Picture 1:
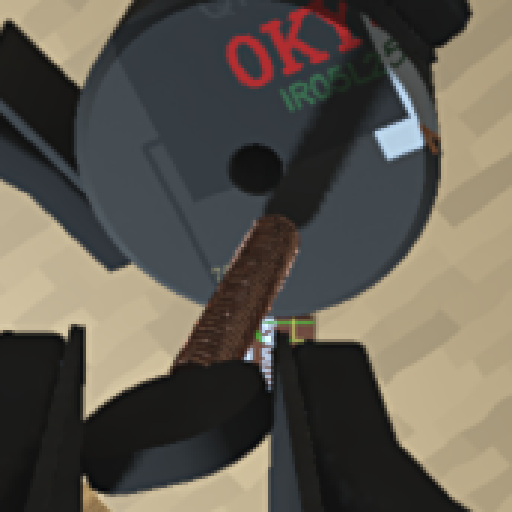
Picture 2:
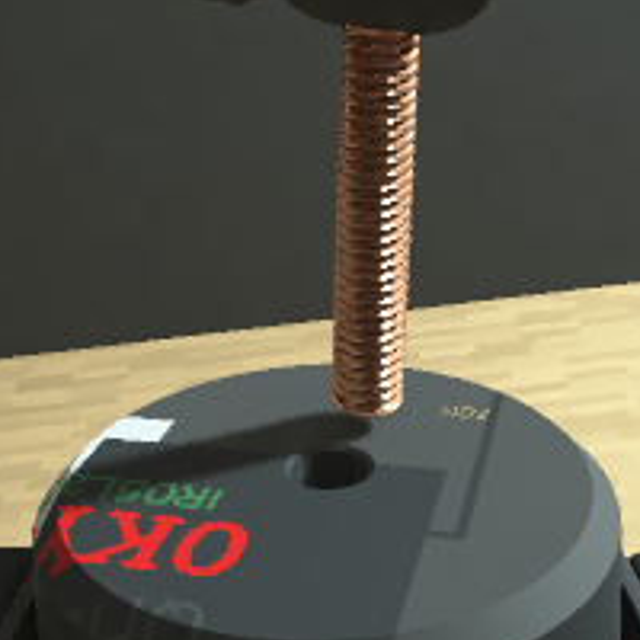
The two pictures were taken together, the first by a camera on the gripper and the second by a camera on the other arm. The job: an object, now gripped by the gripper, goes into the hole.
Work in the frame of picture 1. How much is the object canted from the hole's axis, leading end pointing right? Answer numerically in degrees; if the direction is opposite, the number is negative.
9
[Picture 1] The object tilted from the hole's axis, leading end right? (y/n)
Yes
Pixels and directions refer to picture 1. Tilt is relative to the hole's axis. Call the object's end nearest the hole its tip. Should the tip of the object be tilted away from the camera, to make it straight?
No
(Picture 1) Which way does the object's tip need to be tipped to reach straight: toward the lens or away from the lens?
Toward the lens, by 3°.
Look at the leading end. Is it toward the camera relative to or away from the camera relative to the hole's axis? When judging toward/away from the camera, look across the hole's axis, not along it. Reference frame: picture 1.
Away
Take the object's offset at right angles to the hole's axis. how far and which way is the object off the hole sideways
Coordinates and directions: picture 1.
4 mm right
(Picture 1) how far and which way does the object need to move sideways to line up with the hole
4 mm left
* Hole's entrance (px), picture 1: [257, 169]
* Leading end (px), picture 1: [275, 237]
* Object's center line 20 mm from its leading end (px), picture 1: [231, 320]
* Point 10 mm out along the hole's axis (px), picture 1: [248, 210]
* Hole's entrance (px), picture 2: [329, 465]
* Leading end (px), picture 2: [366, 398]
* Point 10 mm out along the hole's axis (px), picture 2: [325, 343]
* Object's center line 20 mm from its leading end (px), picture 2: [375, 177]
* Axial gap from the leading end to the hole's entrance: 2 mm
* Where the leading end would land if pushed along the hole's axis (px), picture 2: [367, 420]
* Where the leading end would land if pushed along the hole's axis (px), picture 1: [277, 229]
